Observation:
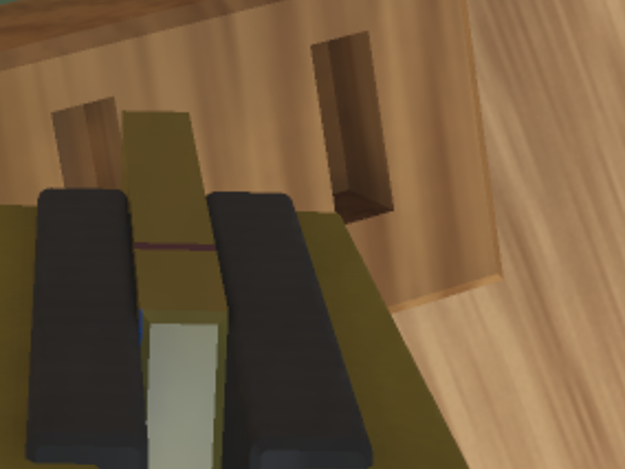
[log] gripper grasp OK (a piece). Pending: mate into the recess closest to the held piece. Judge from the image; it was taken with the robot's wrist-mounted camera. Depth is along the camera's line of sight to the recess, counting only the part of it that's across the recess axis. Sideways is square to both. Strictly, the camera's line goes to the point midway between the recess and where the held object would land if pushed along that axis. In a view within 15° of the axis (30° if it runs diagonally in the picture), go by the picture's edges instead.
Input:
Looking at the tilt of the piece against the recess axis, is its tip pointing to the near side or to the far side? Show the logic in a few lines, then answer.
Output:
Tip at (152, 207)
30 mm back along its center line: (169, 358)
If it were straight, that would be at (322, 309)
The difference has a component of 91.5 px to the near side
At about 13.37 px/mm, that's 91.5 / 13.37 = 6.8 mm
Its tail end leans asin(6.8 / 30) = 13° that way, so its tip points to the far side
Answer: far side
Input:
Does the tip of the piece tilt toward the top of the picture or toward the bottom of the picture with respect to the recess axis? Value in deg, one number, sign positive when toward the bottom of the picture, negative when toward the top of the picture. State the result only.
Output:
-15
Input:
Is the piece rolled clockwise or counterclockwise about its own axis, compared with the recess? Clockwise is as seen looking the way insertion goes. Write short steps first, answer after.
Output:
Across its tip, its midline runs from (127, 207) to (177, 208)
Matched to the recess, that would run from (127, 211) to (176, 203)
So it's rolled about 11° clockwise
Answer: clockwise
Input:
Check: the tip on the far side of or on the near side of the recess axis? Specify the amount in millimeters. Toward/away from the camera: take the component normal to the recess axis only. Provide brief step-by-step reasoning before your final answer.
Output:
Tip at (152, 207), recess at (99, 198)
Gap along the axis ≈ 12.9 mm
Pushed straight in, it lands at (95, 173)
Its miss has a component of 16.5 px to the near side
Scale that way ≈ 10.69 px/mm
Offset = 16.5 / 10.69 = 1.5 mm
Answer: near side, 1.5 mm
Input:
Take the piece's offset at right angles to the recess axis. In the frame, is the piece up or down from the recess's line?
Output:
It's up from the line in the frame.
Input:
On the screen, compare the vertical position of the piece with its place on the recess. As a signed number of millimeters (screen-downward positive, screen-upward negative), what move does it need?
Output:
+1.6 mm
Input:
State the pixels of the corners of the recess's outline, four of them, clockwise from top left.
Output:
(50, 112), (114, 96), (146, 282), (84, 300)
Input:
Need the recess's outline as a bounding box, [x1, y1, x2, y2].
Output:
[50, 96, 146, 300]
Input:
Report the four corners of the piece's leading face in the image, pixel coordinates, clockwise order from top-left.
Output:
(130, 116), (180, 117), (173, 297), (124, 296)
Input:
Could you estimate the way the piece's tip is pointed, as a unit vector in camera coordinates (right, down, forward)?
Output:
[0.00, -0.25, 0.97]
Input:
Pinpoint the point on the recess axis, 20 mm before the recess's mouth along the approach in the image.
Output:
(191, 256)
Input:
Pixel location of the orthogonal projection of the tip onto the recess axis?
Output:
(156, 234)
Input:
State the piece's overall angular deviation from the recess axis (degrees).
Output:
20 degrees
